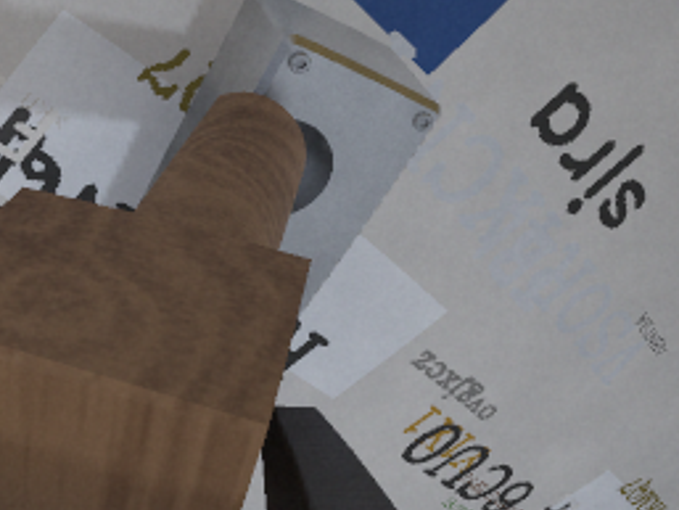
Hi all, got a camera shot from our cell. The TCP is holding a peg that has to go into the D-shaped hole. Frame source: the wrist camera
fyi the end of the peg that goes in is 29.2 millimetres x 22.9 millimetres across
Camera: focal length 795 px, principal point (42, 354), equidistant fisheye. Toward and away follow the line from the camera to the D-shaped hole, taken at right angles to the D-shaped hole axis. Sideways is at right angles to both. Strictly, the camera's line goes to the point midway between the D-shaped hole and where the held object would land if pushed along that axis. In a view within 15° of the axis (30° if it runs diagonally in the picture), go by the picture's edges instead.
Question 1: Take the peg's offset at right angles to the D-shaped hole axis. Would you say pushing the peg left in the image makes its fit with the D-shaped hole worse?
Yes

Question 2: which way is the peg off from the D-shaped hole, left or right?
left

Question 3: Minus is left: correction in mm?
5.7 mm

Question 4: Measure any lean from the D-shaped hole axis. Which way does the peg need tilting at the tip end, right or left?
Left

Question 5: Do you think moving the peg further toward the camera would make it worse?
Yes

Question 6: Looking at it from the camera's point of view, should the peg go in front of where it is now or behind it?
behind

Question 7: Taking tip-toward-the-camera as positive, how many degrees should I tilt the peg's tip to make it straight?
18 degrees

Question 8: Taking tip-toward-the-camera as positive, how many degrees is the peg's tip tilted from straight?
-18 degrees

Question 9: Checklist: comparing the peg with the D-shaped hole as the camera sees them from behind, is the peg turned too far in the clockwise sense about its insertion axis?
No

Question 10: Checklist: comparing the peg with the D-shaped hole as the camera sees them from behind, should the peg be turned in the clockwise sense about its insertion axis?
Yes
